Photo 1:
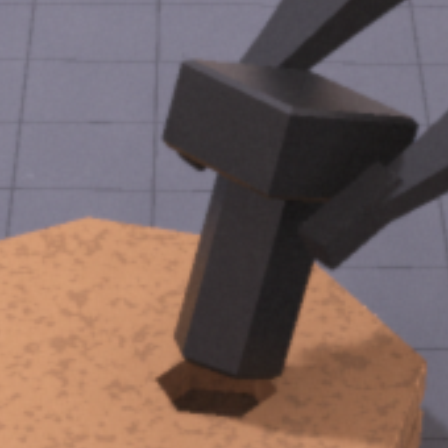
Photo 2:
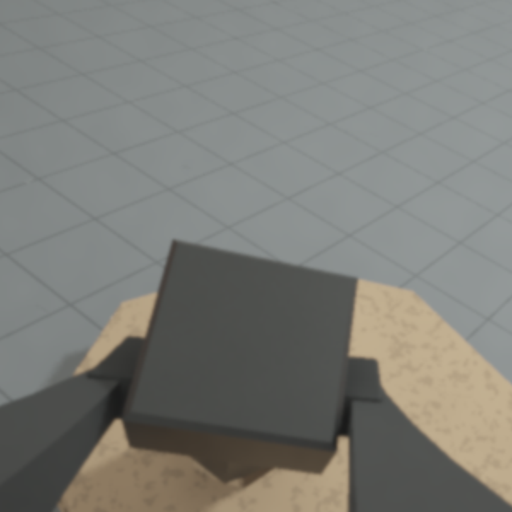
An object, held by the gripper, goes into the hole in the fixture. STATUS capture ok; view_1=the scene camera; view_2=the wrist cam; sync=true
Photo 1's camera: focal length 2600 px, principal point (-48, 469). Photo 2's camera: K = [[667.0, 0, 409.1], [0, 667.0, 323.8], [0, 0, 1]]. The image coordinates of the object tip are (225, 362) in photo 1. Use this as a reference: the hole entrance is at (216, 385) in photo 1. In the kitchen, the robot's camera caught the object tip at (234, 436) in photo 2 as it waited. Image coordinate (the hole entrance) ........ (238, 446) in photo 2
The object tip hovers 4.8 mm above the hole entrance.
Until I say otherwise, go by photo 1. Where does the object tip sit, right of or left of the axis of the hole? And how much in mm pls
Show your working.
Leading end at (225, 362), hole at (216, 385)
Gap along the axis ≈ 4.8 mm
Pushed straight in, it lands at (224, 385)
Its miss has a component of 8.1 px right
Scale that way ≈ 5.82 px/mm
Offset = 8.1 / 5.82 = 1.4 mm
Final answer: Right, 1.4 mm
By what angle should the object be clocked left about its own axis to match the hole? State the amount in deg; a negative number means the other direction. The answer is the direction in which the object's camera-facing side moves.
-16
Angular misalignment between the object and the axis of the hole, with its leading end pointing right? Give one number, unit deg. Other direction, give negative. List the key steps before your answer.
Leading end at (225, 362)
30 mm back along its center line: (271, 195)
If it were straight, that would be at (231, 210)
The difference has a component of 39.8 px right
At about 6.05 px/mm, that's 39.8 / 6.05 = 6.6 mm
Its tail end leans asin(6.6 / 30) = 13° that way, so its leading end points left
Final answer: -13
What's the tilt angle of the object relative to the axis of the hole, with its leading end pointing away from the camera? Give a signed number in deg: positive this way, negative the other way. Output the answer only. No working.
-17
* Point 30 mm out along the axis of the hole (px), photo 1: (222, 234)
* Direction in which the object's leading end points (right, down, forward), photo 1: [-0.22, 0.91, 0.34]
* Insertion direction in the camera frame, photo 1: [0.03, 0.81, 0.58]
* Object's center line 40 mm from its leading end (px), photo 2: (247, 362)
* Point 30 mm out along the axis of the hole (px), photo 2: (243, 346)
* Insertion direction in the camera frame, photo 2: [-0.20, 0.72, 0.66]
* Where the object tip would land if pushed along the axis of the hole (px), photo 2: (233, 450)
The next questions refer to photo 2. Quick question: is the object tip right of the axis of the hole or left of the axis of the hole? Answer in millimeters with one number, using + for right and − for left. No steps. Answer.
-1.0
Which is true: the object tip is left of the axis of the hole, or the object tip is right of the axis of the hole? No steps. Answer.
Left
